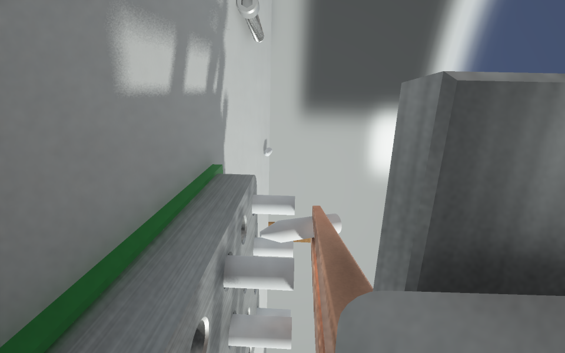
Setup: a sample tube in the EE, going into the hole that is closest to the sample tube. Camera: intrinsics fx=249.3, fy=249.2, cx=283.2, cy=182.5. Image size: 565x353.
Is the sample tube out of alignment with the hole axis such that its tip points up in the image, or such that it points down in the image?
Down
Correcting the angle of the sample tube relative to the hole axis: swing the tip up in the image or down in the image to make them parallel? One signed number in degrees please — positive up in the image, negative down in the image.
10
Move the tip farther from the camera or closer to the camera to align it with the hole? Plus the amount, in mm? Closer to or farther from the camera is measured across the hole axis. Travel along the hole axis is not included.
Can't tell exactly from this view: probably between 12.0 mm closer and 0.0 mm. I'd look again from closer, or from another side.
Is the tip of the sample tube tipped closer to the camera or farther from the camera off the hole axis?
Closer
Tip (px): (260, 234)
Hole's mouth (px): (244, 229)
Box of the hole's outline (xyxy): [241, 216, 246, 243]
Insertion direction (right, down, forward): [-1.00, -0.03, 0.04]
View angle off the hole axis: 79 degrees
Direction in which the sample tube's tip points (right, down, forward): [-0.93, 0.07, -0.35]
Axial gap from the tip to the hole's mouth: 7.6 mm
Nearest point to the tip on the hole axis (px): (259, 230)
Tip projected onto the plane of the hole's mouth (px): (245, 233)
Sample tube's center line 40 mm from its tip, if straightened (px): (338, 237)
